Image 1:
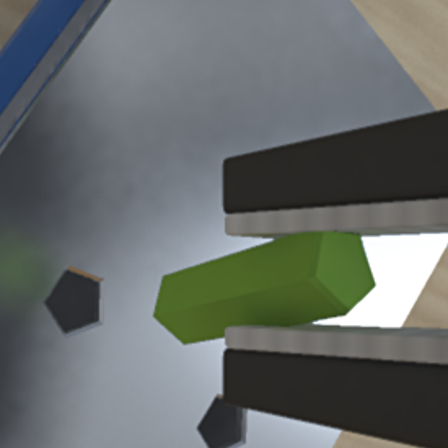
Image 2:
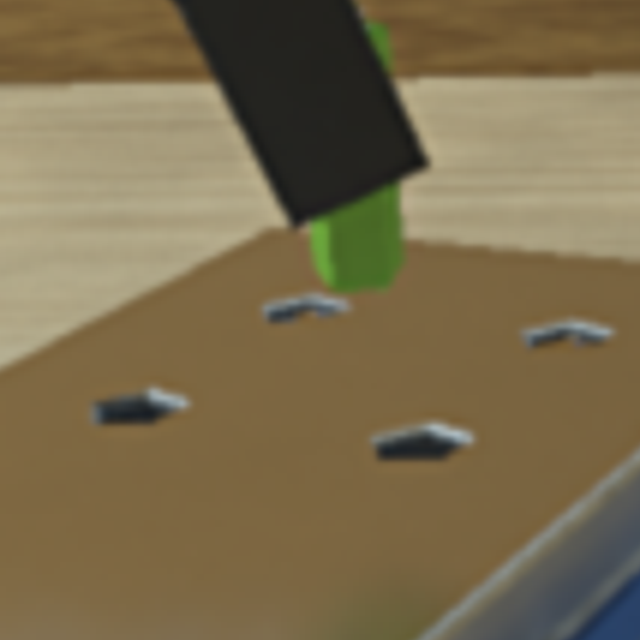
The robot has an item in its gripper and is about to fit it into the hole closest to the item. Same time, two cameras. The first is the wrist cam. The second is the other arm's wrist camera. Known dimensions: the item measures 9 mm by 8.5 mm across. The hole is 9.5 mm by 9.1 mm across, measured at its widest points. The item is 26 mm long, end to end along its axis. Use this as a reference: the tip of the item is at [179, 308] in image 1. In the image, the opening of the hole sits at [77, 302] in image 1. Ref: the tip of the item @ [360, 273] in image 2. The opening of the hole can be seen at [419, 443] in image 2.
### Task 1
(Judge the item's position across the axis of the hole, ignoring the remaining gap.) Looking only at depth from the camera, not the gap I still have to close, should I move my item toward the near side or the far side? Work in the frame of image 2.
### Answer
Toward the far side.
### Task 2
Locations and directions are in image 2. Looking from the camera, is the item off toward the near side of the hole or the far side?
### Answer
Near side
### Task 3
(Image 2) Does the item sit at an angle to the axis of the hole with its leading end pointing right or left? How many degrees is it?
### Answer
left, 0.7 deg
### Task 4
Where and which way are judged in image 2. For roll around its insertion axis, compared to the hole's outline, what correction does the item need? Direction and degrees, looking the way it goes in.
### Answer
Clockwise 13.5°
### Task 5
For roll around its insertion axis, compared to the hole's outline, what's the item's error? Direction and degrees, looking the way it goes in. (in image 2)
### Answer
Counterclockwise 13.5°
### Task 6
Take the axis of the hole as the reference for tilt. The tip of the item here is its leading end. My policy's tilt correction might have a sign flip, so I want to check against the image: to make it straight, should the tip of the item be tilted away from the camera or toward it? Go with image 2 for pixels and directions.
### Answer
The tip should be tilted toward the camera.
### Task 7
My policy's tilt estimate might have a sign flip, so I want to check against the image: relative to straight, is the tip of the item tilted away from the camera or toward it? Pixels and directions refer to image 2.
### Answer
The tip is tilted away from the camera.
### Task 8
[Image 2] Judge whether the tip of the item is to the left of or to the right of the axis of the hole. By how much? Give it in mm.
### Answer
left, 4 mm
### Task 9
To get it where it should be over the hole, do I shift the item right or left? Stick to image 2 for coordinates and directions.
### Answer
right
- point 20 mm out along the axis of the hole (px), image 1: [156, 315]
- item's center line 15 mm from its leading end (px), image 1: [263, 287]
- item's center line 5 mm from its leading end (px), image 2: [357, 229]
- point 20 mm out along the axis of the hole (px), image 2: [402, 255]
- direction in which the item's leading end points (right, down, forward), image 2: [-0.01, 0.82, 0.57]
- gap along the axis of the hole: 19 mm
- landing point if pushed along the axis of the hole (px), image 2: [377, 450]
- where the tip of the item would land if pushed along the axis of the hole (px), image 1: [103, 296]
